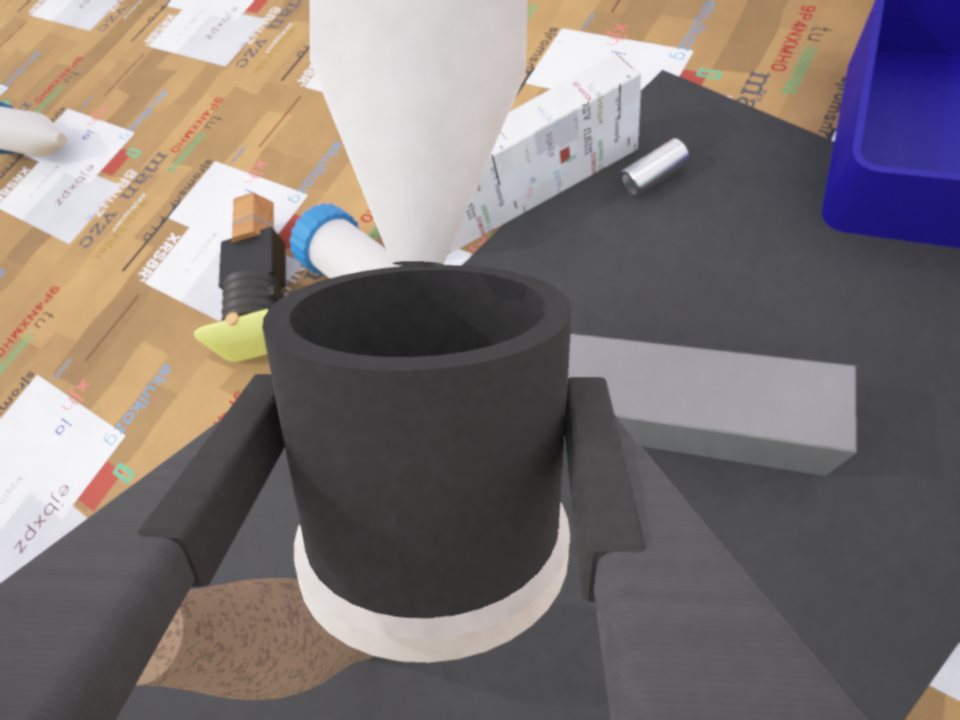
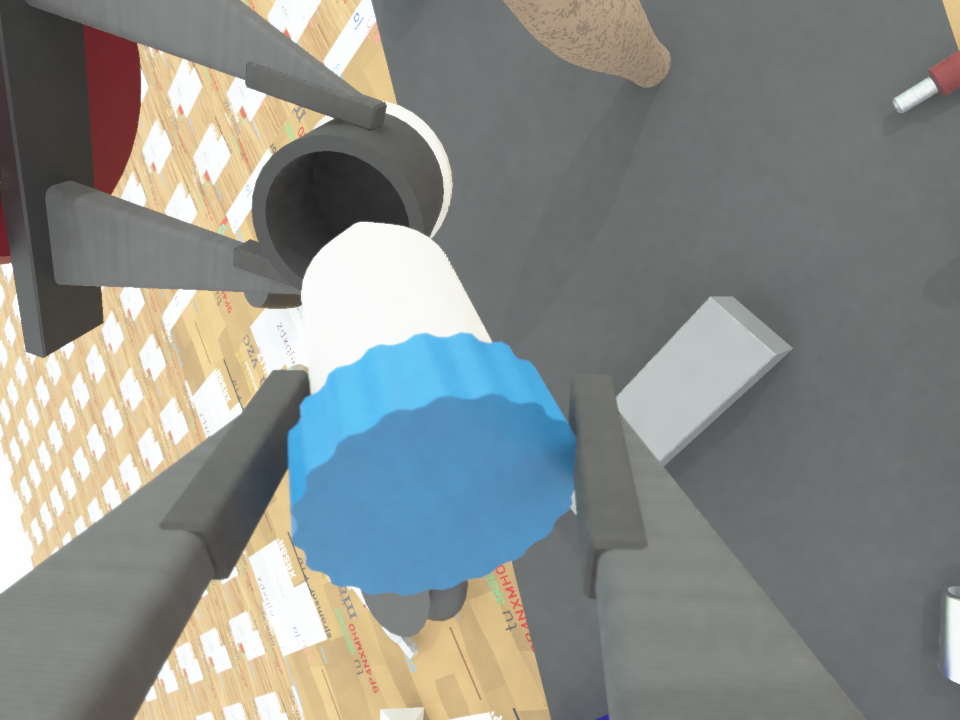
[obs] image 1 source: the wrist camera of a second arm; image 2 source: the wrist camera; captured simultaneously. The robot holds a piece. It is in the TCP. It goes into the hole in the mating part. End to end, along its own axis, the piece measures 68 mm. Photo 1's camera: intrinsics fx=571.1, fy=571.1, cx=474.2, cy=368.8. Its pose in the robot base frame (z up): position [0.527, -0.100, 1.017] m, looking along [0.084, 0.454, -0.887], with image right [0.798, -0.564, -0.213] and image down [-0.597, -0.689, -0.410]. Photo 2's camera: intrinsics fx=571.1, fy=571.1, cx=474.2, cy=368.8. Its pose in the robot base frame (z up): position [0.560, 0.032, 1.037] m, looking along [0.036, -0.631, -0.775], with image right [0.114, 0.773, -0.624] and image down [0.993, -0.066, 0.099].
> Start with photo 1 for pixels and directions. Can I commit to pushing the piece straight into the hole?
No. Tilt the piece's back end 4 degrees left and 21 degrees towards the camera, pivoting on its tip. Shift the piece 0.0061 m towards the camera. Then push it straight in.
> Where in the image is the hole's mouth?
(419, 304)
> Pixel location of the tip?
(417, 264)
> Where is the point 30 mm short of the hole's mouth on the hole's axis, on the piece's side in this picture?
(401, 4)
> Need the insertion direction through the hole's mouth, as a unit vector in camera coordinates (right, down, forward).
[0.02, 0.90, 0.43]
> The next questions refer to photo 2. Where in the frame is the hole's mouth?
(337, 227)
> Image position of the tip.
(363, 237)
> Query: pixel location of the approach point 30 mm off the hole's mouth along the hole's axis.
(283, 288)
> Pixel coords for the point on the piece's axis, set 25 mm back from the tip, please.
(383, 302)
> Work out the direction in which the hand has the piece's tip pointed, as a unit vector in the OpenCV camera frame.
[-0.28, -0.60, 0.75]
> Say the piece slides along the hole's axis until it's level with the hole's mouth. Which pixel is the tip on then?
(367, 231)
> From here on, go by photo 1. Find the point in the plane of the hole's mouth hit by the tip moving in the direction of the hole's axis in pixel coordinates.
(419, 289)
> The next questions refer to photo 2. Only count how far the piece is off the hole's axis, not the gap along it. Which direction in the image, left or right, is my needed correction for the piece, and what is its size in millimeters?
Left, 6.0 mm
